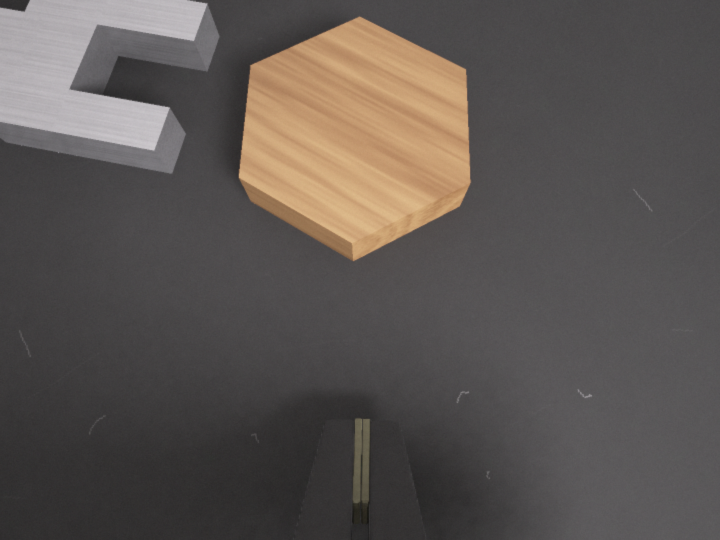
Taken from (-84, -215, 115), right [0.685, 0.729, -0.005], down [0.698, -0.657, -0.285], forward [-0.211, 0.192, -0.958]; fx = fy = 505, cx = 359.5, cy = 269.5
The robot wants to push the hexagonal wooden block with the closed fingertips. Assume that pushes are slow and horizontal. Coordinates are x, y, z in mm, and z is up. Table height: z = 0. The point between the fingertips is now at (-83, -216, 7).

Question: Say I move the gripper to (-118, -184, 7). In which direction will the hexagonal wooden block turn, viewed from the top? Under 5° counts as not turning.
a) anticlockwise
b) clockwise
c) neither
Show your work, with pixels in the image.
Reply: The push goes from (362, 429) to (358, 212).
In the image, it goes mostly up.
The center of mass is at (356, 136).
The push's line passes through the center of mass.
Pushing up, through the center of mass, slides it with almost no turn.
Answer: c

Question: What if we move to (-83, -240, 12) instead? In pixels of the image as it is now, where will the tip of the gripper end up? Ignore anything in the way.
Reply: (269, 521)

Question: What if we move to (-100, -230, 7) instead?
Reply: (255, 413)

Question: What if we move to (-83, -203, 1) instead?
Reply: (404, 387)
